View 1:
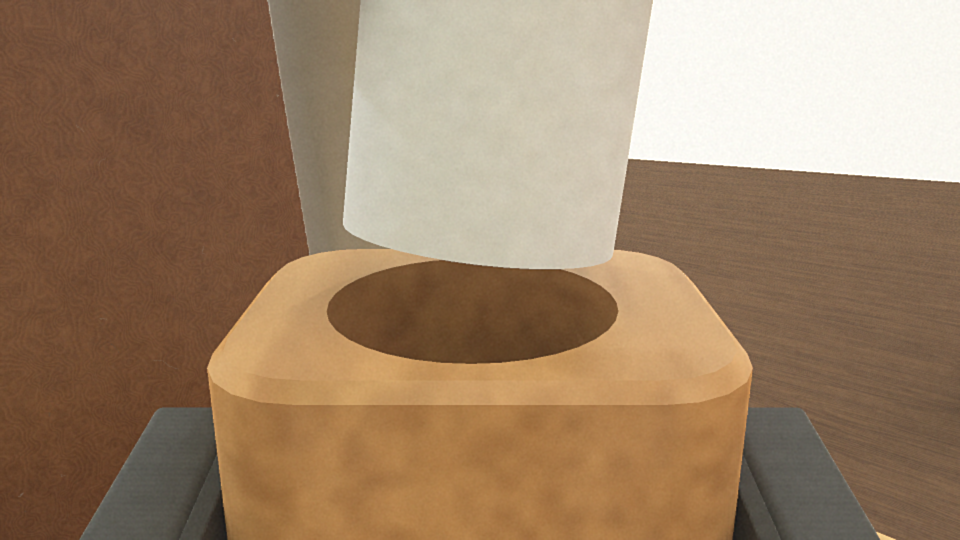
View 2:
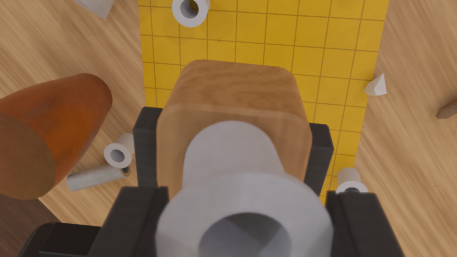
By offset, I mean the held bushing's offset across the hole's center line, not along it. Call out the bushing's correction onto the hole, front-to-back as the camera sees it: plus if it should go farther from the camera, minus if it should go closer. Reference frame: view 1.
-4 mm
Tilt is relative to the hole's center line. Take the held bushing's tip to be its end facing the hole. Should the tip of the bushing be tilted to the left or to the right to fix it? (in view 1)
The tip should be tilted to the right.
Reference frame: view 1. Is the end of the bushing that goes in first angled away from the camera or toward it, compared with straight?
toward
